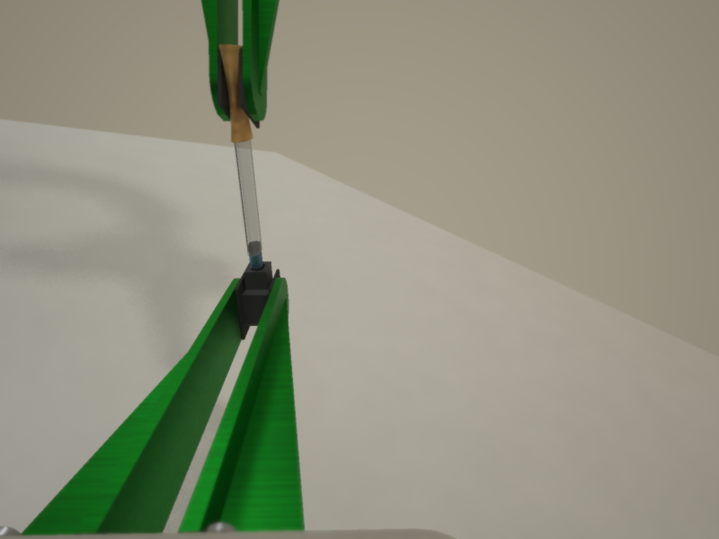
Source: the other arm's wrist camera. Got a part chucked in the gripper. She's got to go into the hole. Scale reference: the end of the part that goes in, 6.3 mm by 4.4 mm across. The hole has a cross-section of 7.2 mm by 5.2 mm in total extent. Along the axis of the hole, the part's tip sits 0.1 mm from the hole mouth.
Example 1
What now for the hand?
It's lined up and straight, so slide it straight in.
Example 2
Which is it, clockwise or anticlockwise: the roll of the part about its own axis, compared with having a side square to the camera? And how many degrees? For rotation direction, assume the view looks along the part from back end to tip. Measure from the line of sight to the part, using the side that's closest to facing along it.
Hard to tell from this view: probably between 37° clockwise and 8° clockwise. A closer look or another angle would help.
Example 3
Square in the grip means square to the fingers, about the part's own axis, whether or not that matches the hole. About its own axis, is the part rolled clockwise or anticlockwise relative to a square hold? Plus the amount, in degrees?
Hard to tell from this view: probably between 18° clockwise and 11° anticlockwise. A closer look or another angle would help.
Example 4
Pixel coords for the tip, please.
(256, 266)
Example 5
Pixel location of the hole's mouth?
(257, 266)
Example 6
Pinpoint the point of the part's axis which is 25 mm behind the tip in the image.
(249, 204)
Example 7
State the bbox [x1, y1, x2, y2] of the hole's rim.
[250, 263, 265, 270]
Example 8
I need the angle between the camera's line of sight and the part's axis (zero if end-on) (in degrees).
67
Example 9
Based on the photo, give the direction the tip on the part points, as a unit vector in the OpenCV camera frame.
[0.01, 0.91, 0.41]
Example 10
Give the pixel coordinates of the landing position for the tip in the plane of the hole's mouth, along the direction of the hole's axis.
(256, 266)
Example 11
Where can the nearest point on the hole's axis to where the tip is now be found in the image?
(257, 266)
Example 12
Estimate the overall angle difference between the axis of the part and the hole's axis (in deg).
0
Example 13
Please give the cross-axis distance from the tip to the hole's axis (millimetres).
0.4
